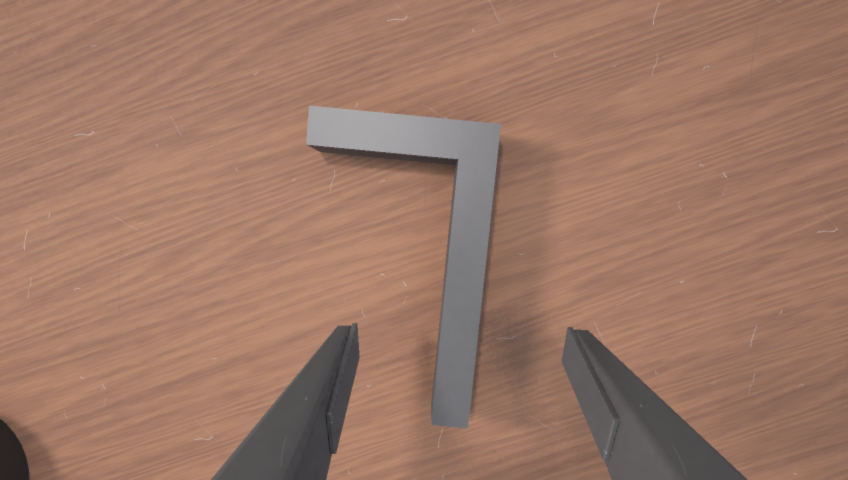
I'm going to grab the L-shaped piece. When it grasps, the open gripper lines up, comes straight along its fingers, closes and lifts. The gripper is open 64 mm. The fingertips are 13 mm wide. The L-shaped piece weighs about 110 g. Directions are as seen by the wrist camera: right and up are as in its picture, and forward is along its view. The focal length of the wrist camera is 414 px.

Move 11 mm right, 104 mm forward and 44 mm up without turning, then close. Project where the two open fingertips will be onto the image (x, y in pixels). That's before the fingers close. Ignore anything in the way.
[406, 218] and [520, 220]

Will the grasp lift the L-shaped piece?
Yes.
